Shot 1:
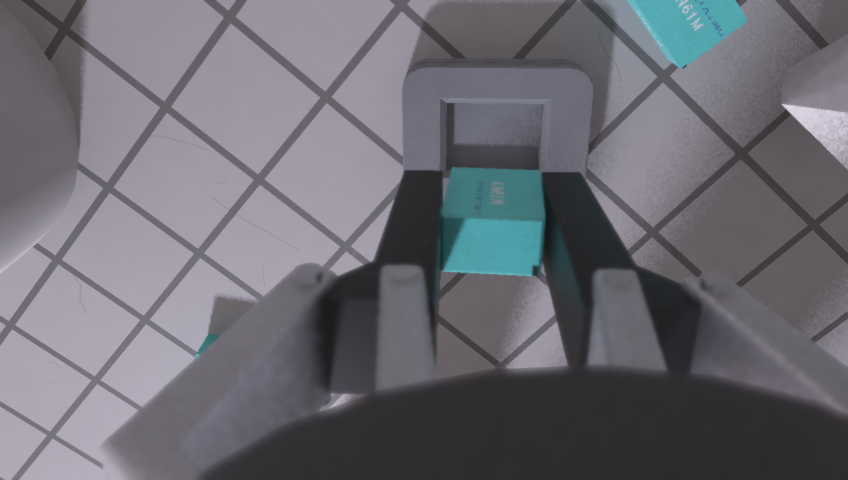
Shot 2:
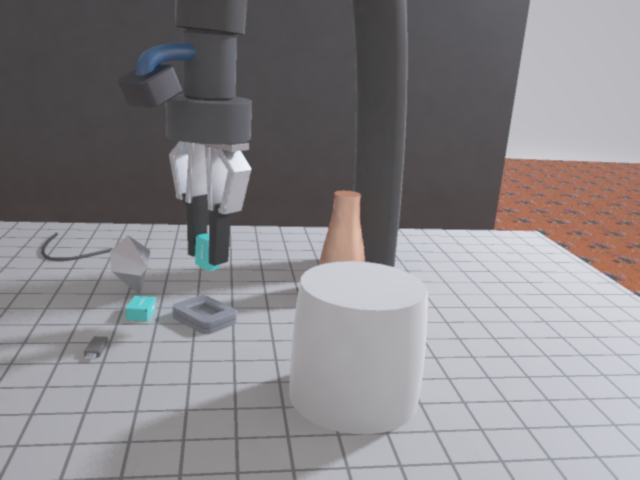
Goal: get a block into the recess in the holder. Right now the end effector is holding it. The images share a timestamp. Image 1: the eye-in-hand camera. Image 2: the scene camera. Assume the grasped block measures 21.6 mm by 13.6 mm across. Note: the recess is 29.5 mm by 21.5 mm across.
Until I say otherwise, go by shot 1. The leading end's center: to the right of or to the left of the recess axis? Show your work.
Leading end at (494, 193), recess at (494, 139)
Gap along the axis ≈ 45.5 mm
Pushed straight in, it lands at (488, 141)
Its miss has a component of 6.2 px left
Scale that way ≈ 3.25 px/mm
Offset = 6.2 / 3.25 = 1.9 mm
So: left

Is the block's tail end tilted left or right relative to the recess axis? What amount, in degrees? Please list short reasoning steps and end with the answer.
Leading end at (494, 193)
30 mm back along its center line: (491, 244)
If it were straight, that would be at (501, 244)
The difference has a component of 10.0 px left
At about 4.75 px/mm, that's 10.0 / 4.75 = 2.1 mm
Its tail end leans asin(2.1 / 30) = 4° that way, so its leading end points right
So: 4° left
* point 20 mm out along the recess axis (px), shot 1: (497, 159)
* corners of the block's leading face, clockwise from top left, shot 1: (454, 168), (537, 171), (534, 218), (453, 214)
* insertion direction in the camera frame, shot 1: [0.05, -0.42, 0.91]
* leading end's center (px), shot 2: (207, 266)
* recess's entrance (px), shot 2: (205, 308)
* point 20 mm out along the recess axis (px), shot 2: (205, 289)
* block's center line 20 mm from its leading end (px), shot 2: (208, 248)
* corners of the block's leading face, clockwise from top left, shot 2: (195, 264), (205, 261), (218, 268), (208, 271)
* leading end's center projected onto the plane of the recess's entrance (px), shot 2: (206, 308)

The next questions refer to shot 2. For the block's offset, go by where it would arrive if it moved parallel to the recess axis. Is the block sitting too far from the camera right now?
No

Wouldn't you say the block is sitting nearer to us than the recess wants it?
Yes
